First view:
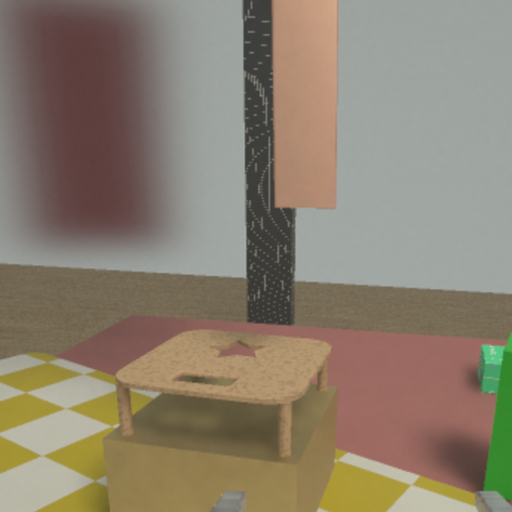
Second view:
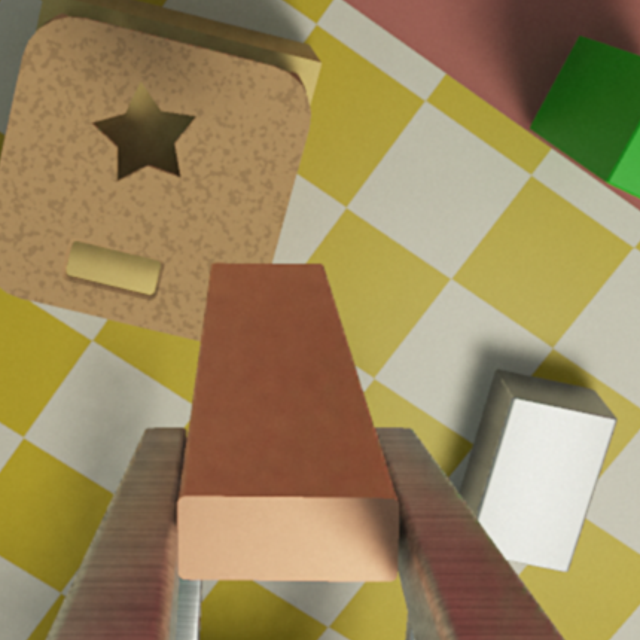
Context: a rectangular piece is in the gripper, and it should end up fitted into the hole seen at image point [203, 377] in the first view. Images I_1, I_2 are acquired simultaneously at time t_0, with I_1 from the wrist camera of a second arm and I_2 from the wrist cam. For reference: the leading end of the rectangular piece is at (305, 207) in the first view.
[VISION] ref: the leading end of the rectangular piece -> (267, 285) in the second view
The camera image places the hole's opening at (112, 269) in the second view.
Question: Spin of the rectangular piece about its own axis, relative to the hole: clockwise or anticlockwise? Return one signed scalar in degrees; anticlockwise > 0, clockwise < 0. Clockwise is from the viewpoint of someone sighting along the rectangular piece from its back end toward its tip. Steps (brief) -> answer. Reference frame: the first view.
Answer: Across its tip, its midline runs from (274, 207) to (335, 208)
Matched to the hole, that would run from (276, 207) to (334, 208)
So it's rolled about 14° anticlockwise
Answer: 14
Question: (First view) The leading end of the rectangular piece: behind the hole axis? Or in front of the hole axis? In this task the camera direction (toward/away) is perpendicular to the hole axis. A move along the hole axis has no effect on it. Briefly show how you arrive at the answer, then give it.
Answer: The first view: tip at (305, 207), hole at (203, 377)
The second view: tip at (267, 285), hole at (112, 269)
Let g be the gap along the axis, d the offset away from the first view's camera, and s the offset to the right in the first view
s ≈ 41.3 mm
In the first view it looks 66.3 mm out along the axis: 0.93 g + 0.36 d - 0.03 s = 66.3
In the second view it looks -6.3 mm out along the axis: 0.32 g - 0.88 d - 0.36 s = -6.3
Solving: g = 67.0 mm, d = 14.6 mm
Answer: behind
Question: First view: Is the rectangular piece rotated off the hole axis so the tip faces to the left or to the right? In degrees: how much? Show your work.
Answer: Tip at (305, 207)
50 mm back along its center line: (305, 71)
If it were straight, that would be at (307, 69)
The difference has a component of 1.6 px to the left
At about 2.65 px/mm, that's 1.6 / 2.65 = 0.6 mm
Its back end leans asin(0.6 / 50) = 1° that way, so its tip points to the right
Answer: 1 degree right
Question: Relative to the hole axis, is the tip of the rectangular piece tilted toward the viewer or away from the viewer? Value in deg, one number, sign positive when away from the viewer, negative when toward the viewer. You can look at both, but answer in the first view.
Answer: -5
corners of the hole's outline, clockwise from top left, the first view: (168, 379), (180, 370), (237, 376), (228, 385)
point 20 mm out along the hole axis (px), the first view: (201, 330)
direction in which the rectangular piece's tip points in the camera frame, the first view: [-0.01, 0.97, 0.24]
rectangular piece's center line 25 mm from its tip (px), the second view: (269, 316)
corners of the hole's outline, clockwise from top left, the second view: (72, 240), (161, 262), (152, 297), (64, 276)
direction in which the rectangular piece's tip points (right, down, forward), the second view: [0.02, -0.13, 0.99]
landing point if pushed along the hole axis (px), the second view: (257, 205)
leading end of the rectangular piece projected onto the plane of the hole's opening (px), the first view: (302, 364)
